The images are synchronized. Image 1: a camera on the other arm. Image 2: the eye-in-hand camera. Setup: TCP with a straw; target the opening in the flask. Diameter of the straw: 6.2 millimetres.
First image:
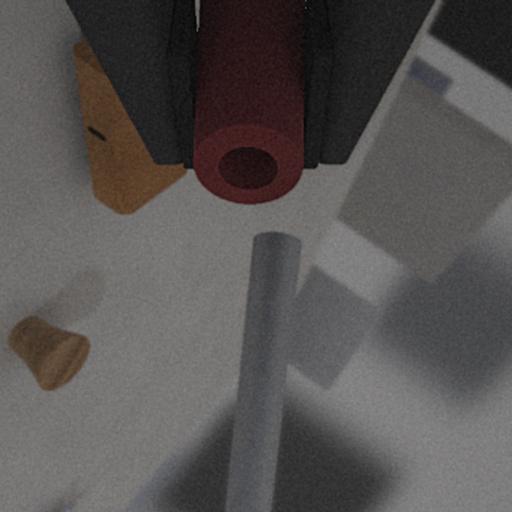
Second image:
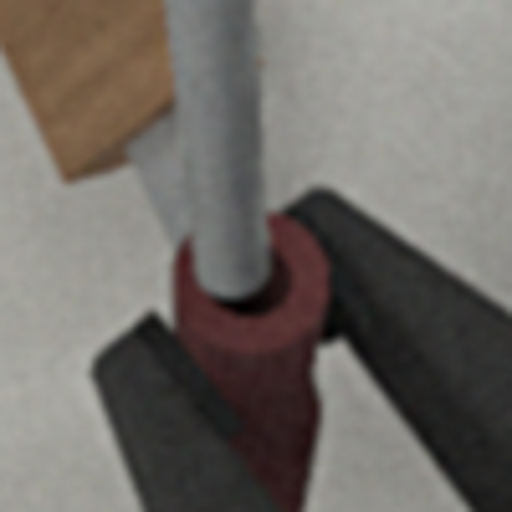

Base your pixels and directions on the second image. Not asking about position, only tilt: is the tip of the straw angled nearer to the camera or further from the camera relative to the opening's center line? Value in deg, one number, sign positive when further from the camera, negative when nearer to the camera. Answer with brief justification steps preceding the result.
If it were straight, the straw would be seen about 26° from end-on
It's seen about 37° from end-on
Its tail end leans 37 - 26 = 11° further from the camera, so its tip points nearer to the camera
Final answer: -11
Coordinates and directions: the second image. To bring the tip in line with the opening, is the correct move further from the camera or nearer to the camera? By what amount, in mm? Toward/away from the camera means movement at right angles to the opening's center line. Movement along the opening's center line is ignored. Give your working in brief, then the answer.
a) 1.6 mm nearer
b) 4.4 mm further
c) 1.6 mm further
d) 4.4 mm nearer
The second image: tip at (232, 266), opening at (249, 278)
The first image: tip at (277, 241), opening at (248, 169)
Let g be the gap along the axis, d the offset away from the second image's camera, and s the offset to the right in the second image
s ≈ -1.5 mm
In the second image it looks 0.9 mm out along the axis: 0.43 g + 0.9 d + 0.01 s = 0.9
In the first image it looks 7.5 mm out along the axis: 0.79 g + 0.46 d - 0.4 s = 7.5
Solving: g = 11.3 mm, d = -4.4 mm
Final answer: b
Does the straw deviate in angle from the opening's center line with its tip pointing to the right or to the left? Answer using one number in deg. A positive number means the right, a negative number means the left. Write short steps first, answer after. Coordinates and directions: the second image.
Tip at (232, 266)
20 mm back along its center line: (218, 103)
If it were straight, that would be at (235, 146)
The difference has a component of 18.4 px to the left
At about 13.75 px/mm, that's 18.4 / 13.75 = 1.3 mm
Its tail end leans asin(1.3 / 20) = 4° that way, so its tip points to the right
Final answer: 4
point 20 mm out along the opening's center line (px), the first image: (244, 314)
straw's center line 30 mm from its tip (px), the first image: (252, 473)
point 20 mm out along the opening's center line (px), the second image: (254, 172)
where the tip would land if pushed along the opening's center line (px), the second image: (230, 319)
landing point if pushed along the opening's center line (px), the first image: (279, 159)
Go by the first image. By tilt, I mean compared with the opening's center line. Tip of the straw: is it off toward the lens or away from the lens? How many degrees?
Toward the lens, 11°
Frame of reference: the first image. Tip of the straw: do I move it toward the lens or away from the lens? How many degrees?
Away from the lens, 11°
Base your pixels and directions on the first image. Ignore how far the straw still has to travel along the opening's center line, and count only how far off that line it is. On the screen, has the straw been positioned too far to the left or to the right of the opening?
It has been positioned too far to the right.
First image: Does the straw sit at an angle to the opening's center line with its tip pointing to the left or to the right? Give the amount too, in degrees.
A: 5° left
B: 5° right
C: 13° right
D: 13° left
B
